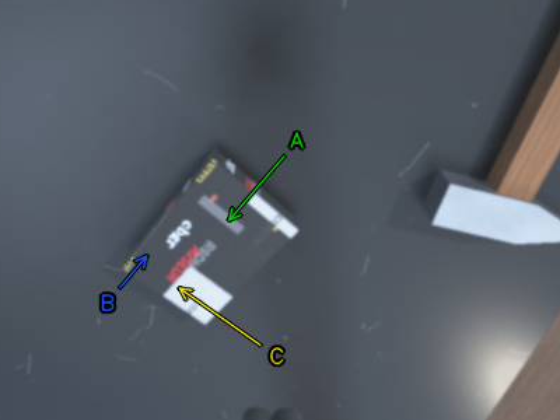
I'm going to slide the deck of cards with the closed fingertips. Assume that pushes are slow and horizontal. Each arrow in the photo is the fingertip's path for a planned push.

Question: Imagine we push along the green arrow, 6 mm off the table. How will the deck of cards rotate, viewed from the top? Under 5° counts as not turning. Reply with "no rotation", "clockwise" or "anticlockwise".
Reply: no rotation
